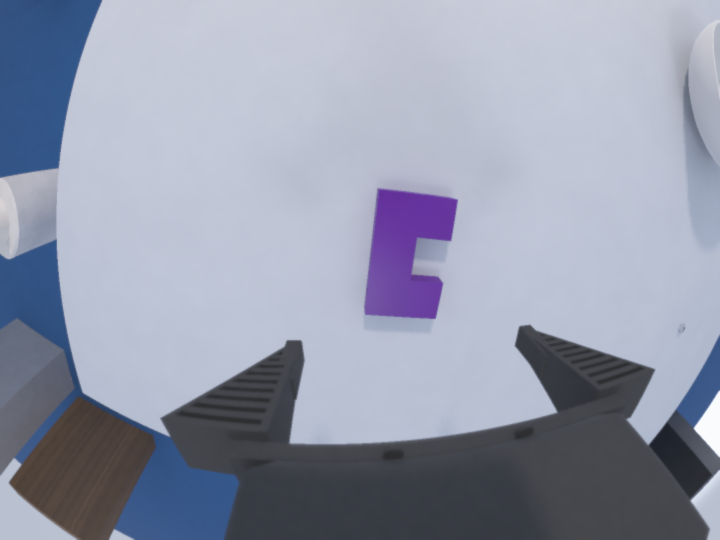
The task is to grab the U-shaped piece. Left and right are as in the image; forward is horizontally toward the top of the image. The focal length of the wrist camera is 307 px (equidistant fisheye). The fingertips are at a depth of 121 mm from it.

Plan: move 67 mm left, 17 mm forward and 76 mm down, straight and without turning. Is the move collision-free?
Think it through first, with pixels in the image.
Path of the gripper's tip: (416, 346) to (285, 254)
Height above the table: 96 mm to 20 mm
Nothing is in the way.
Answer: Yes.
